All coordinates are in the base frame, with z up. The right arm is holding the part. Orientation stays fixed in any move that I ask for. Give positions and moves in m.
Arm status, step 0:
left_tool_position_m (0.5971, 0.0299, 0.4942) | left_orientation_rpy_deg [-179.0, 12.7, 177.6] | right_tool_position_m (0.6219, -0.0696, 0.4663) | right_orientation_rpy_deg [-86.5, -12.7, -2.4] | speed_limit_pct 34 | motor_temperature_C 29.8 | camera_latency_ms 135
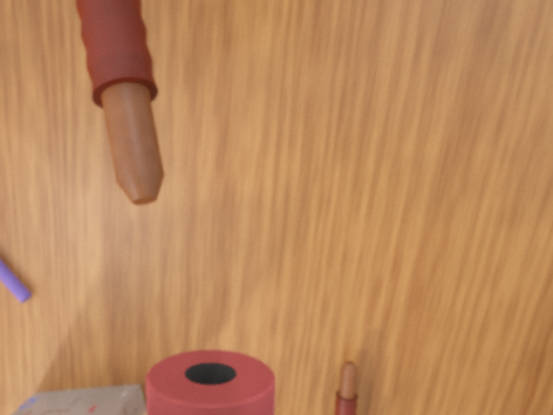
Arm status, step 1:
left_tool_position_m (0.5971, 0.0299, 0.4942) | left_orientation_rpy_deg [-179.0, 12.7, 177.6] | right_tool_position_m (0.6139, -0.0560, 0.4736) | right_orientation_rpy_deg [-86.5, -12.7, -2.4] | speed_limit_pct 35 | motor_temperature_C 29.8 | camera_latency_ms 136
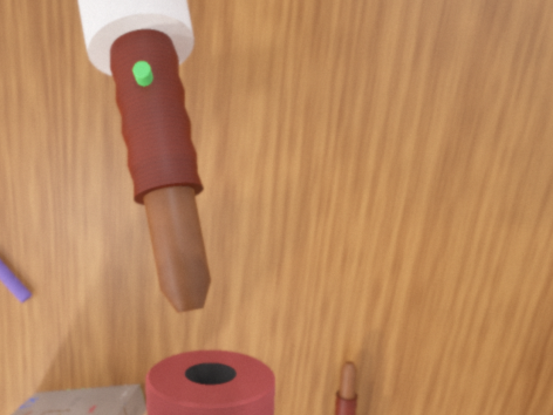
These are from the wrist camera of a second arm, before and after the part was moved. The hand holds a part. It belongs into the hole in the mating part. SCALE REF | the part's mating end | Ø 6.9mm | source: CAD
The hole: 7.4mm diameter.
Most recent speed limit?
35%
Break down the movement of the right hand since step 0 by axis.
(-0.0080, 0.0136, 0.0073)
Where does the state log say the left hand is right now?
(0.5971, 0.0299, 0.4942)
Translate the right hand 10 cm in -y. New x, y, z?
(0.6139, -0.1560, 0.4736)
